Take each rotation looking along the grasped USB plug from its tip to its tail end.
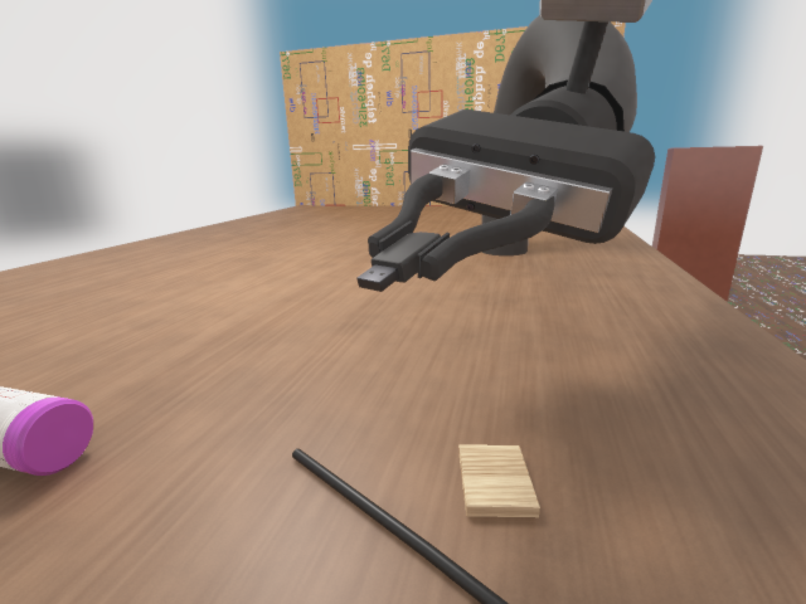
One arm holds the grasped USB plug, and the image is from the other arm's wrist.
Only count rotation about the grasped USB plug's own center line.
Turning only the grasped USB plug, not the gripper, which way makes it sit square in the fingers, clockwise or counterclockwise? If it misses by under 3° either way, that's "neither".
Clockwise
